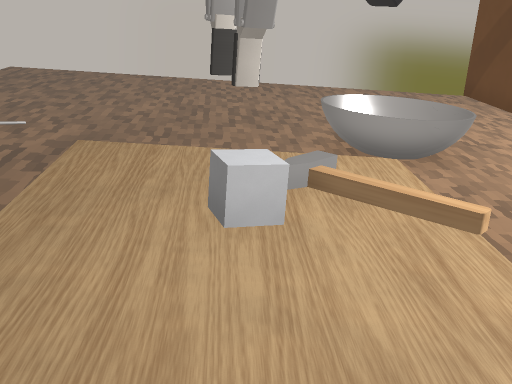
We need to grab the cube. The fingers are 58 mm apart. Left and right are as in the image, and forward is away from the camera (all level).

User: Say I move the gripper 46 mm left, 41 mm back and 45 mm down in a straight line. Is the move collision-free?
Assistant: Yes.
